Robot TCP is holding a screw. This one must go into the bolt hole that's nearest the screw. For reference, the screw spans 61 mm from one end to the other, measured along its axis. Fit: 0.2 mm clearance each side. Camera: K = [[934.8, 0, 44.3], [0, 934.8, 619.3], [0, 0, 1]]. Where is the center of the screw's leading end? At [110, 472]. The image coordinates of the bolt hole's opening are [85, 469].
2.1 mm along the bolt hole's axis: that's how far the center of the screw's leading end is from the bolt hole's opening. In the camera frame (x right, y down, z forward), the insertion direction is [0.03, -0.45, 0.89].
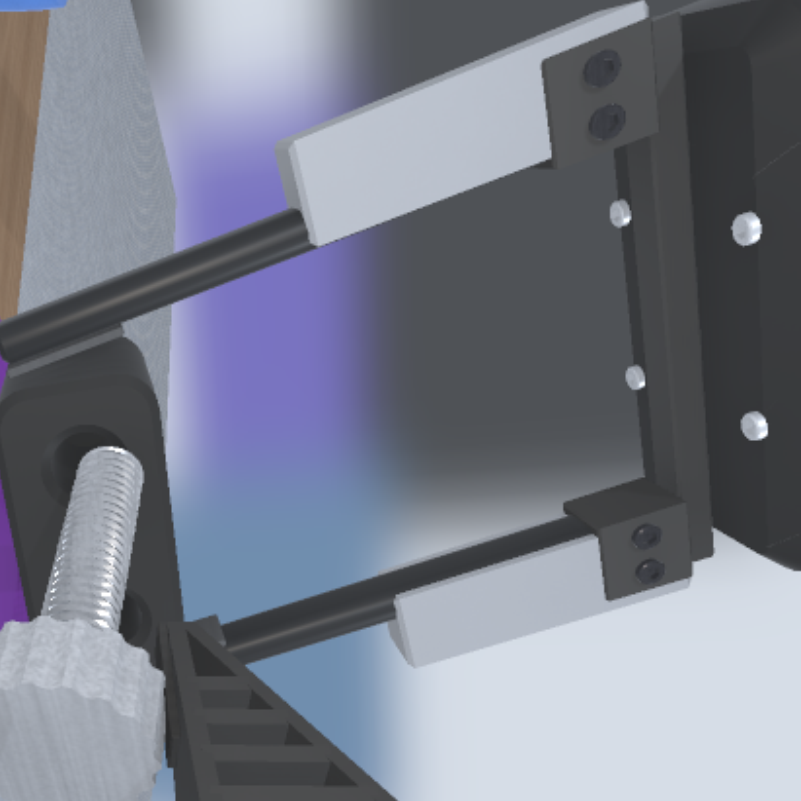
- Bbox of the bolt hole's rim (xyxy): [51, 435, 120, 502]
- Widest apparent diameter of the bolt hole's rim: 69 px
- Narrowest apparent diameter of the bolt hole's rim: 66 px
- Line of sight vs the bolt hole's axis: 18°
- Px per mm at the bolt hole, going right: 5.6
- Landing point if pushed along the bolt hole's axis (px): [110, 468]
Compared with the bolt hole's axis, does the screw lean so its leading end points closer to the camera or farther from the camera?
Closer
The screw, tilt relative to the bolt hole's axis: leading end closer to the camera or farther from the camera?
Closer
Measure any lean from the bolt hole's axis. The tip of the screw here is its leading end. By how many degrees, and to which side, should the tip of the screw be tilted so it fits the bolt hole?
10° to the left
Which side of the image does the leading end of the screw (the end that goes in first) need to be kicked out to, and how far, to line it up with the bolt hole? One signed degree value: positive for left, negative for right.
10°
